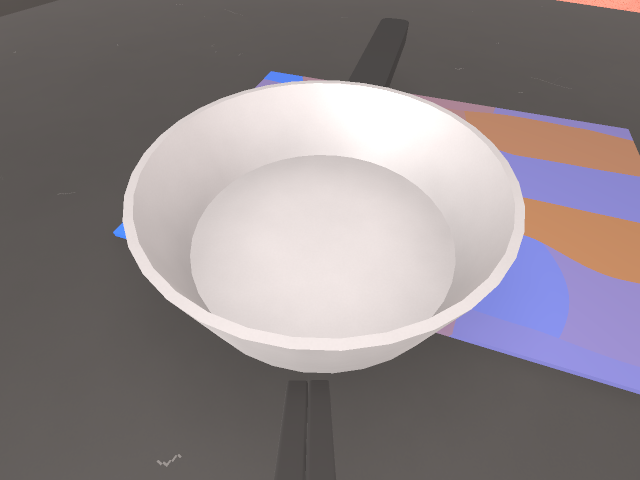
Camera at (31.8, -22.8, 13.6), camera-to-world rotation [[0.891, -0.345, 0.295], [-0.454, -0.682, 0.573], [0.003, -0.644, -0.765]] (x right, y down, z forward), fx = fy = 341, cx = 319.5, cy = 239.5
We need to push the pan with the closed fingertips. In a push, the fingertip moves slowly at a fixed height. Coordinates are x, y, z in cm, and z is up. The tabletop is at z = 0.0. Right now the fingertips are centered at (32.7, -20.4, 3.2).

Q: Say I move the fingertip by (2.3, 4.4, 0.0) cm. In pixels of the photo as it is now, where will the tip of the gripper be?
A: (313, 264)

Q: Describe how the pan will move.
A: It slides along with almost no turn.

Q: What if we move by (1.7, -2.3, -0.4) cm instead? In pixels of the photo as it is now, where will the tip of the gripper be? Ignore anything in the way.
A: (403, 464)

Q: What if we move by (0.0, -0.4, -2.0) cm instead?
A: (314, 435)
